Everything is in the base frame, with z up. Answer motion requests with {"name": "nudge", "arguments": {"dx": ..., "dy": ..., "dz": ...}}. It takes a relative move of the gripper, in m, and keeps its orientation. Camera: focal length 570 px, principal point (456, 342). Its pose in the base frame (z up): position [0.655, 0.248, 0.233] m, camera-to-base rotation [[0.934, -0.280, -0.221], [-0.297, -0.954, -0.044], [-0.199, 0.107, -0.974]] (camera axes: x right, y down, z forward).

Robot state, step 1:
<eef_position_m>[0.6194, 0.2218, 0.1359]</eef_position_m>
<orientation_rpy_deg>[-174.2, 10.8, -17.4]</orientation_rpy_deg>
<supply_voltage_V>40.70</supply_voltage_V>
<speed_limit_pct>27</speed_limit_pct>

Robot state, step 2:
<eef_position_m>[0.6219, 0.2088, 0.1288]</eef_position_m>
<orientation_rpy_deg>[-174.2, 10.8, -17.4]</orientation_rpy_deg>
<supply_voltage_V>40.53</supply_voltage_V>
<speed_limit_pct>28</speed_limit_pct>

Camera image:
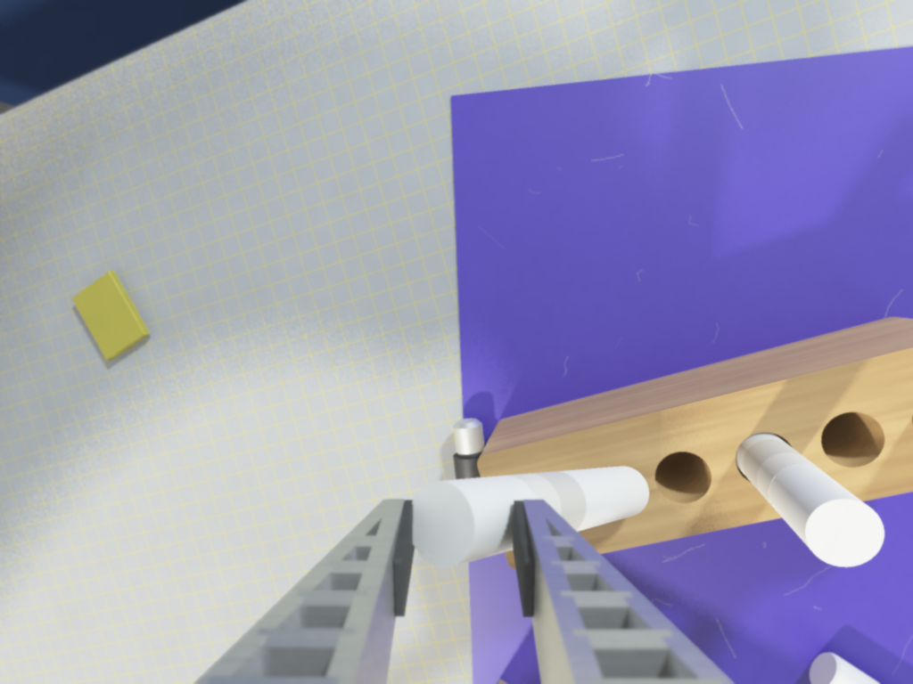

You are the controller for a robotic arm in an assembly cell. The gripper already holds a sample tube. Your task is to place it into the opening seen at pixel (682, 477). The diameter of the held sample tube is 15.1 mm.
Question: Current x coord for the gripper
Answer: 0.6219

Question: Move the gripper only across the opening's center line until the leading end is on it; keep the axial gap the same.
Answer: {"name": "nudge", "arguments": {"dx": 0.0178, "dy": -0.0015, "dz": 0.0000}}

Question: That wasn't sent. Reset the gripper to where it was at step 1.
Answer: {"name": "nudge", "arguments": {"dx": -0.0025, "dy": 0.0130, "dz": 0.0071}}

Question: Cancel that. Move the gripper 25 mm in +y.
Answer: {"name": "nudge", "arguments": {"dx": 0.0000, "dy": 0.0250, "dz": 0.0000}}
